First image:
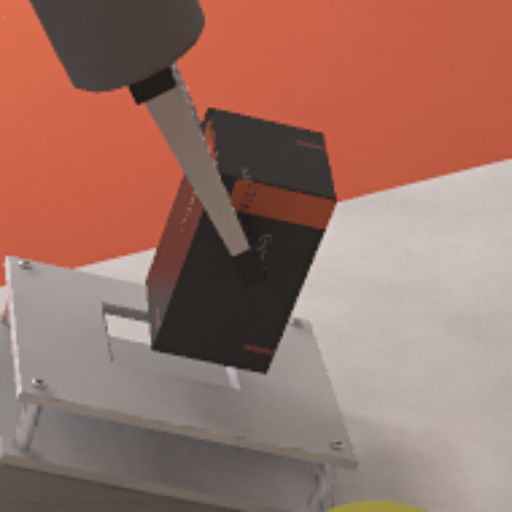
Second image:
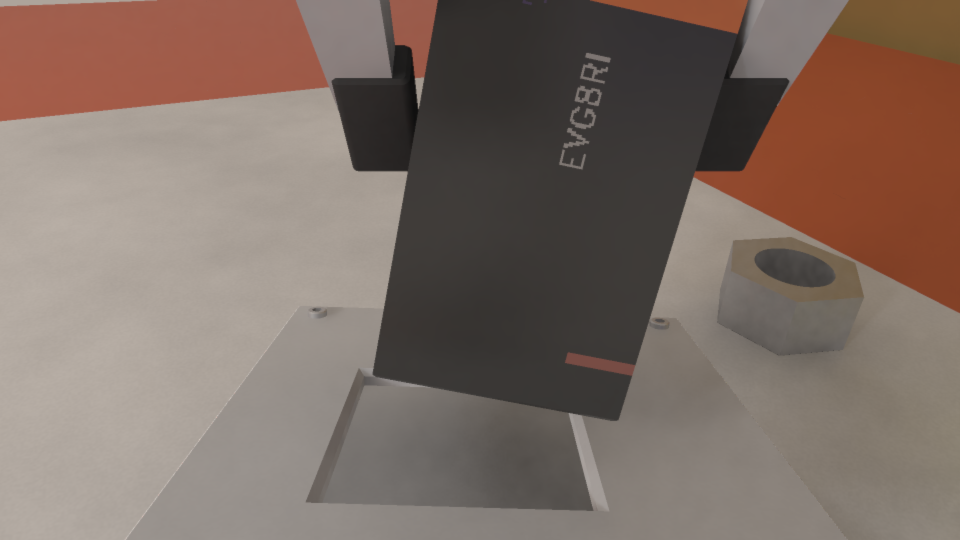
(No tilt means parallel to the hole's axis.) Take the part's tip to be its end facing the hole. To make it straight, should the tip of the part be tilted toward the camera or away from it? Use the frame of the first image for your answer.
The tip should be tilted 10° toward the camera.
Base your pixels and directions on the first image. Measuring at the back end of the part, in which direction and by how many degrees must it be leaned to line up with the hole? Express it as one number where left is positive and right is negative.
+2°
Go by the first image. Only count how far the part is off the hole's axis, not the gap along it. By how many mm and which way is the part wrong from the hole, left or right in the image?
7.9 mm right
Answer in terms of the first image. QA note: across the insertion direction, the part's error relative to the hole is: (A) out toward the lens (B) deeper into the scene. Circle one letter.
A
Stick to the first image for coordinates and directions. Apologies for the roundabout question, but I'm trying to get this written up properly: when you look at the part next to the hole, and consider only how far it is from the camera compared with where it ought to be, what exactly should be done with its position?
Move it farther from the camera
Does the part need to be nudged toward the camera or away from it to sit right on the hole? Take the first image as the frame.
Away from it
